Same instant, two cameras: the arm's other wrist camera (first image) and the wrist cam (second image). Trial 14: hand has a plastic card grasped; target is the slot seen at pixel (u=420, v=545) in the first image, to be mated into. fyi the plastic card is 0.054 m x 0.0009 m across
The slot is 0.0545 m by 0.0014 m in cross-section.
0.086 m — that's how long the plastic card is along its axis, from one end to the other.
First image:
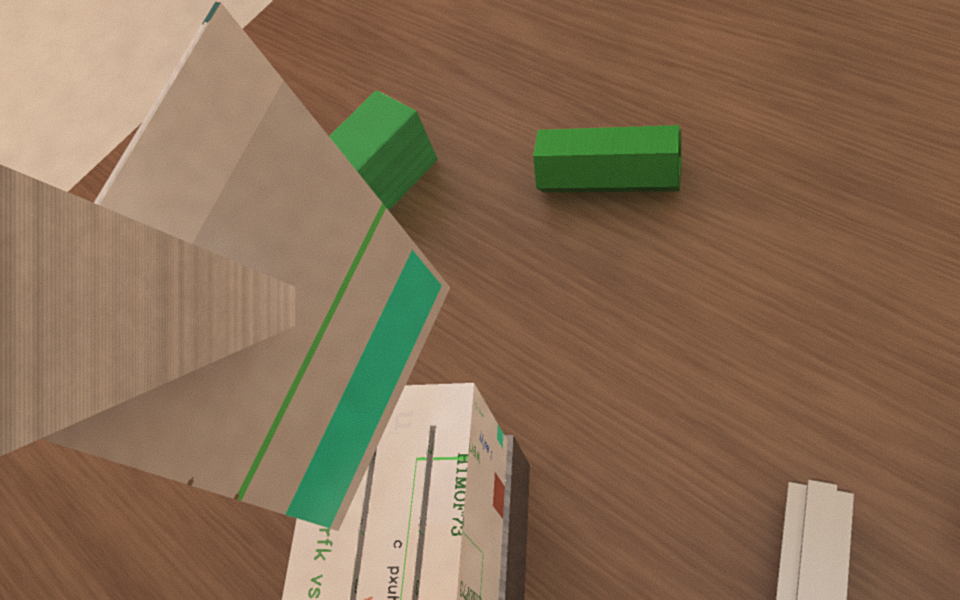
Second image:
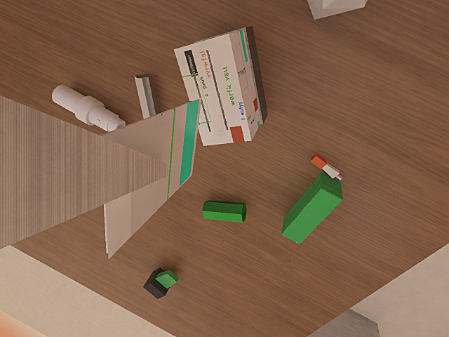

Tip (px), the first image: (395, 403)
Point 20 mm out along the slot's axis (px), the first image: (389, 519)
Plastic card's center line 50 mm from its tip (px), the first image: (268, 312)
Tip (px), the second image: (196, 139)
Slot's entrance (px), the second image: (200, 96)
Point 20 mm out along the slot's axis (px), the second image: (188, 104)
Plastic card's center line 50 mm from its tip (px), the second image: (156, 167)
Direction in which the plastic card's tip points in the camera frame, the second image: [0.29, -0.38, 0.88]
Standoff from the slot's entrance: 24.2 mm
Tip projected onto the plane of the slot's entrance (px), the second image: (208, 125)
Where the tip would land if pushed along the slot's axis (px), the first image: (429, 446)
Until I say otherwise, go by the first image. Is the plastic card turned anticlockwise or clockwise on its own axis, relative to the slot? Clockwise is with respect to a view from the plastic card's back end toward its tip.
Clockwise
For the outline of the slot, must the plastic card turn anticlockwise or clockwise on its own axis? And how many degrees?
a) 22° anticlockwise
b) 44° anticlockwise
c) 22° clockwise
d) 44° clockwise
a
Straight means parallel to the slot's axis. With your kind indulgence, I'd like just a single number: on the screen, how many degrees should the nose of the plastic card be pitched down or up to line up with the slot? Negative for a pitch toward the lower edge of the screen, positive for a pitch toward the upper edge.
-7°
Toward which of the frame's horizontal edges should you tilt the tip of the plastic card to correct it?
Toward the bottom edge
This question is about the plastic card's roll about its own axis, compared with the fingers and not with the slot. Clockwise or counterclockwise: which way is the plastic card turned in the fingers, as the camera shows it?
clockwise
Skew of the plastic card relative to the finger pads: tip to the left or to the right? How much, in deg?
0°
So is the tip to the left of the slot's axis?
No
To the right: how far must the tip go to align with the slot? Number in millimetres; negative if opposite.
-1.3
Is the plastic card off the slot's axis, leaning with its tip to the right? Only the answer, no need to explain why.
Yes
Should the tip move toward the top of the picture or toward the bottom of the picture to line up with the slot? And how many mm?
Down, 22.3 mm
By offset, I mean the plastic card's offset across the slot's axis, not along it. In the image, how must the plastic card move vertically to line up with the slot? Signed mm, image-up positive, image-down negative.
-22.3 mm
